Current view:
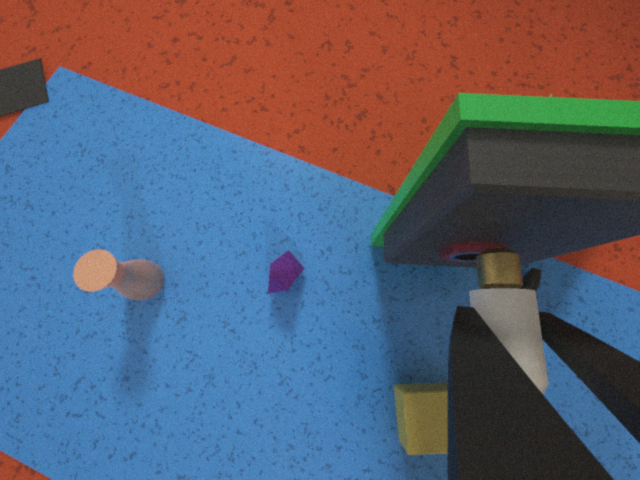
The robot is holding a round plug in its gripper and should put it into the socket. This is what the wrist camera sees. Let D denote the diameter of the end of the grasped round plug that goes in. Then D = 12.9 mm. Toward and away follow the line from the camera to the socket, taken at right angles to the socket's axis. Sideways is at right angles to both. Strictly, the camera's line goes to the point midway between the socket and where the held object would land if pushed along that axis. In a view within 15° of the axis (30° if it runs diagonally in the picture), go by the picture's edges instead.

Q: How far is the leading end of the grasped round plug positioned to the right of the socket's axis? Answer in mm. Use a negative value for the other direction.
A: +8
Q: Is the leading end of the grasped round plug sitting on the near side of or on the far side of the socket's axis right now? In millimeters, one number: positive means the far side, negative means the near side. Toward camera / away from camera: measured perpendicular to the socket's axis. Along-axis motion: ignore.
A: -14
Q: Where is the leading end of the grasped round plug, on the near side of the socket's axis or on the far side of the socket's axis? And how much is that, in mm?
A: near side, 14 mm
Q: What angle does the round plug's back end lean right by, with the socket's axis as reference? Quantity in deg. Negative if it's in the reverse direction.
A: +0.5
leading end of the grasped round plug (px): (496, 251)
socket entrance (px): (472, 256)
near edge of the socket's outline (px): (471, 253)
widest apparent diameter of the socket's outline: 38 px
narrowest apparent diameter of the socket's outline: 7 px
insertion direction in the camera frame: [0.05, -0.97, 0.25]
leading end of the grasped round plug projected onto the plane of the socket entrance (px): (495, 248)
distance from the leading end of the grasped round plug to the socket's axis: 16 mm
